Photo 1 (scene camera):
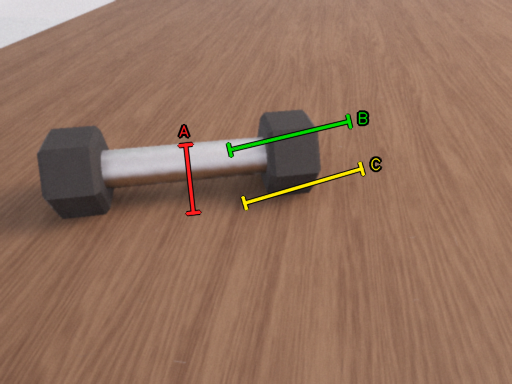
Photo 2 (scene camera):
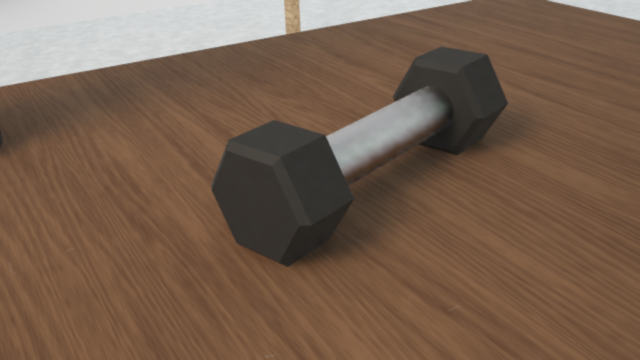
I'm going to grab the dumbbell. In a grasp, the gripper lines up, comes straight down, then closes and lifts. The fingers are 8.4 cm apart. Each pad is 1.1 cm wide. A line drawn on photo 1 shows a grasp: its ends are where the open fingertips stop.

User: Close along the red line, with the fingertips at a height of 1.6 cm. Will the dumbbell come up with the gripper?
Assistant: Yes.
